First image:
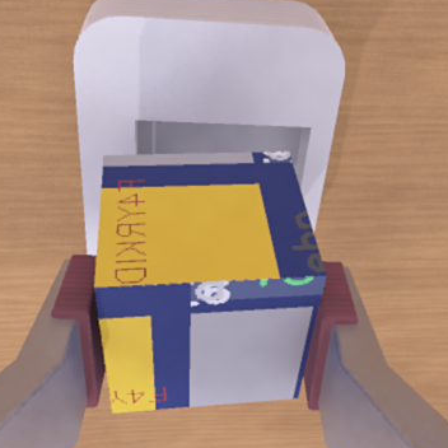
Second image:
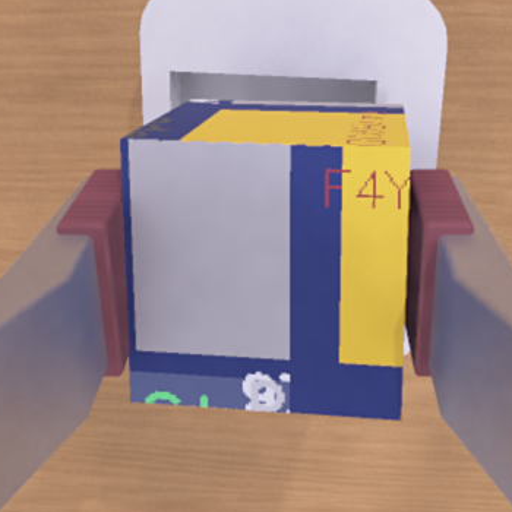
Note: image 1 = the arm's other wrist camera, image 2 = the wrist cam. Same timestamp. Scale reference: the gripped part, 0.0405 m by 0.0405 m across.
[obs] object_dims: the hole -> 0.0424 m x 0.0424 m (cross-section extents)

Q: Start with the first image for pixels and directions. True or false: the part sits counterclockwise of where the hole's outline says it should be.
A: True.
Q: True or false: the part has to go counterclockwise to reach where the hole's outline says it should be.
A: False.
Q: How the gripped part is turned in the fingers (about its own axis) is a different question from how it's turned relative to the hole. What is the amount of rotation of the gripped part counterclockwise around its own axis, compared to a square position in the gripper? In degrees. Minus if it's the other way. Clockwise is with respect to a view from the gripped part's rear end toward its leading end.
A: 0
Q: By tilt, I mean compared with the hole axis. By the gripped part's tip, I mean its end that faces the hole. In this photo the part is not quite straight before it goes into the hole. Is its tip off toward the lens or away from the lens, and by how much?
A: Toward the lens, 7°
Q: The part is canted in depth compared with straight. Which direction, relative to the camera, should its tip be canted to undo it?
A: Away from the camera
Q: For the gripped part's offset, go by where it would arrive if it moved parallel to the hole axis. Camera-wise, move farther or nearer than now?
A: Farther
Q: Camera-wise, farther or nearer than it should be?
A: Nearer
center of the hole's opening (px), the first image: (218, 197)
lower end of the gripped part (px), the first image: (196, 221)
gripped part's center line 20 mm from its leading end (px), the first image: (203, 283)
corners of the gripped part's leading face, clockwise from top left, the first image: (103, 155), (289, 151), (271, 274), (116, 281)
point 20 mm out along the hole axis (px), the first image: (223, 245)
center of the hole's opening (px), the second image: (271, 173)
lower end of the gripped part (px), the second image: (294, 204)
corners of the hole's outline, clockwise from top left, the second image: (169, 71), (377, 80), (366, 269), (174, 257)
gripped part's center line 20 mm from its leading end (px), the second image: (280, 240)
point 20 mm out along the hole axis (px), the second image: (259, 213)
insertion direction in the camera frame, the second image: [0.06, -0.29, 0.96]
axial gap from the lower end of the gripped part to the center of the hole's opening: 12 mm
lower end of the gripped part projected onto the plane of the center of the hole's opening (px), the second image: (299, 180)
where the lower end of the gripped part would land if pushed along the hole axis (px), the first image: (195, 192)
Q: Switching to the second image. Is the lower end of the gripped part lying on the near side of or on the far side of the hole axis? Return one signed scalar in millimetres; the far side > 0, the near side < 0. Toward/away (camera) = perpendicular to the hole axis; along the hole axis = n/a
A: 0
